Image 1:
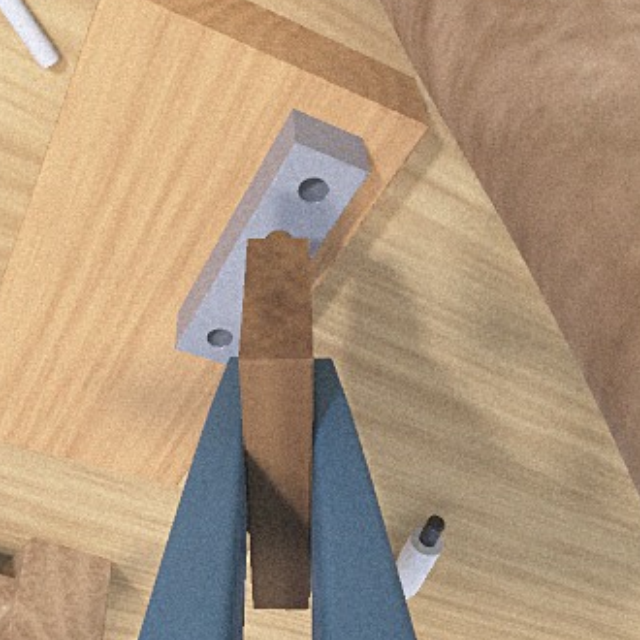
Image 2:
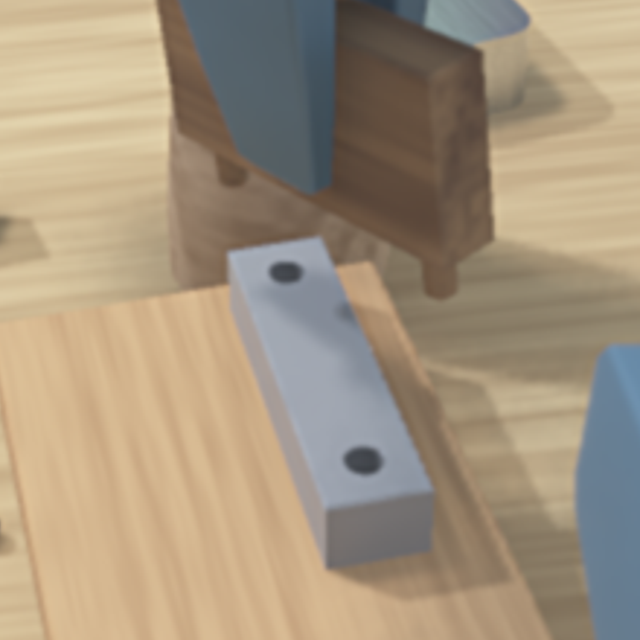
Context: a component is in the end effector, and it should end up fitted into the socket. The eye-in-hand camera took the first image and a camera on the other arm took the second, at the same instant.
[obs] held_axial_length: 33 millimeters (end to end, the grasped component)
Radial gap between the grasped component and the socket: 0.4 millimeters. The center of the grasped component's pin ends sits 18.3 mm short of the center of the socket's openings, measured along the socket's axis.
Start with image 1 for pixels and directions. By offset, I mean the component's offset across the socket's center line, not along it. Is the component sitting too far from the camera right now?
No
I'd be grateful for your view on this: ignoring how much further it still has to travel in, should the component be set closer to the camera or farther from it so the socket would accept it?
farther
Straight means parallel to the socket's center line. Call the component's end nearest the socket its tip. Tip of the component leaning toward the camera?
No
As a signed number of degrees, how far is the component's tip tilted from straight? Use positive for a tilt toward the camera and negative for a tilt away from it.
-6°
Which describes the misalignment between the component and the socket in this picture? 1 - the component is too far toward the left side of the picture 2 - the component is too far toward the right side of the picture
2
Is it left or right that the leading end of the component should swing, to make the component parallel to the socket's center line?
left
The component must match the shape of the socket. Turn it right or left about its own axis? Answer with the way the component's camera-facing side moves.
right
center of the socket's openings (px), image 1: (262, 270)
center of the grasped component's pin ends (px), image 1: (280, 339)
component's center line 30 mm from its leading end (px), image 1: (279, 488)
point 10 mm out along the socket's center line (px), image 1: (263, 309)
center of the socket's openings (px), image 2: (323, 360)
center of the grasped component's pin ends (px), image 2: (332, 234)
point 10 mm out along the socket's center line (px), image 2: (323, 299)
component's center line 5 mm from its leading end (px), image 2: (328, 200)
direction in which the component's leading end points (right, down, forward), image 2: [0.16, 0.82, 0.55]
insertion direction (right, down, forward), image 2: [0.07, 0.79, 0.61]
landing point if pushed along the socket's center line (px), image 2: (331, 346)
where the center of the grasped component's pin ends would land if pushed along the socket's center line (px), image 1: (277, 265)
